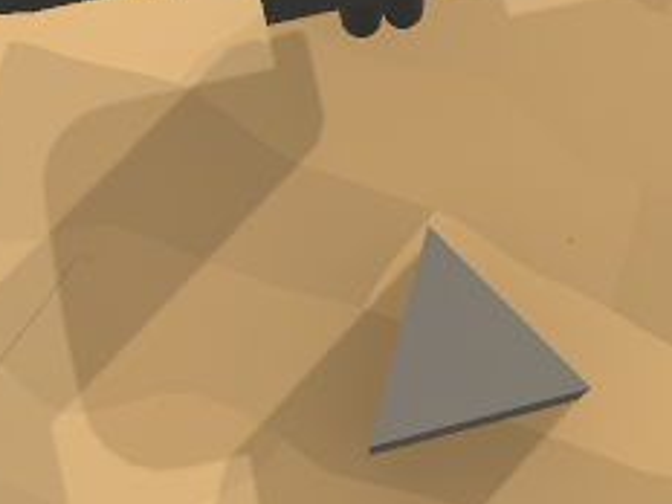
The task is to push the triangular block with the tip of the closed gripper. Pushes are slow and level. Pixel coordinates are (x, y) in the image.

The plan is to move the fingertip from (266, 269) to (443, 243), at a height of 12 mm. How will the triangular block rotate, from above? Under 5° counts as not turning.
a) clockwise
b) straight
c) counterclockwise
a
